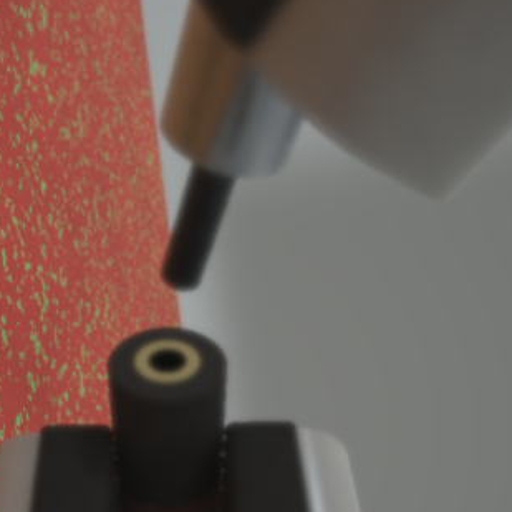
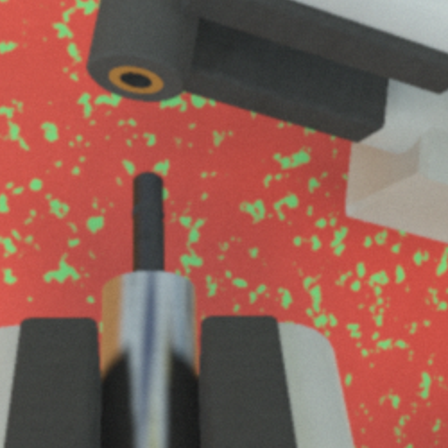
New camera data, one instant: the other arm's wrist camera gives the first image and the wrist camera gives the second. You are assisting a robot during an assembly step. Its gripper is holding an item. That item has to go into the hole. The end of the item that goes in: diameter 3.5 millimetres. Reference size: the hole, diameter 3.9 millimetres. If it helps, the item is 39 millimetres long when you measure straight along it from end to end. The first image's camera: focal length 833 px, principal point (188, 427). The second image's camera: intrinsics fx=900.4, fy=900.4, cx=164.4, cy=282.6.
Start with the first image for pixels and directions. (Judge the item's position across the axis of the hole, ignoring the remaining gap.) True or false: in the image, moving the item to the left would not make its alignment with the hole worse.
True
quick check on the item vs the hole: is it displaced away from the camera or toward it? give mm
toward the camera, 3.2 mm
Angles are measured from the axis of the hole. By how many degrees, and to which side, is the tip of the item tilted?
14° to the left
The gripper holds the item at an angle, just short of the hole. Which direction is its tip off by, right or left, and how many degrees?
Left, 14 degrees
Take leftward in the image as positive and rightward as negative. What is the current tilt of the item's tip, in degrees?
14°
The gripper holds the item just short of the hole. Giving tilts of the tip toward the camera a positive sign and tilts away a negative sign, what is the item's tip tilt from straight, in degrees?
-6°
